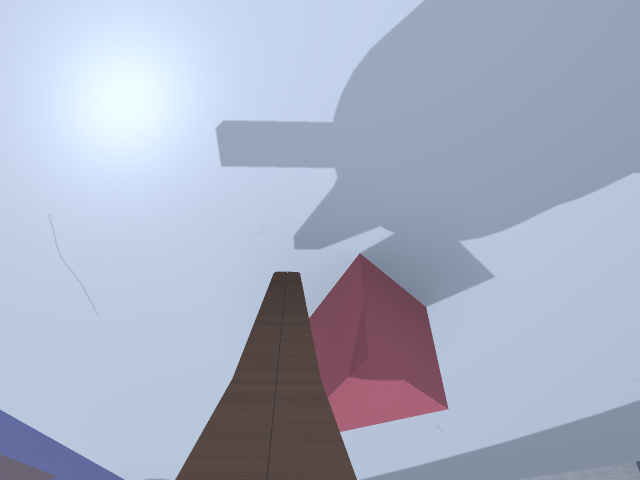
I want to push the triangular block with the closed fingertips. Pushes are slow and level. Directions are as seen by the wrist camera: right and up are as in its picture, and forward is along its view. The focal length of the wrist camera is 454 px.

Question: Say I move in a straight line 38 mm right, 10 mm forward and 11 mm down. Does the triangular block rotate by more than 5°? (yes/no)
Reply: yes

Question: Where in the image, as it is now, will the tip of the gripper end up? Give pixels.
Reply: (399, 306)

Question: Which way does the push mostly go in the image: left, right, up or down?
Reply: right
